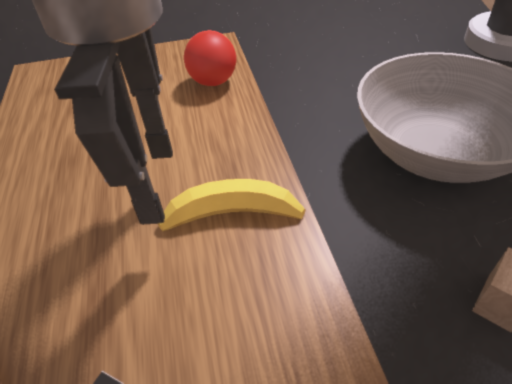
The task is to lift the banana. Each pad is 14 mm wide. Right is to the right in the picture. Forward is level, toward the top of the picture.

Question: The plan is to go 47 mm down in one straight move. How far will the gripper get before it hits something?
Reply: About 32 mm
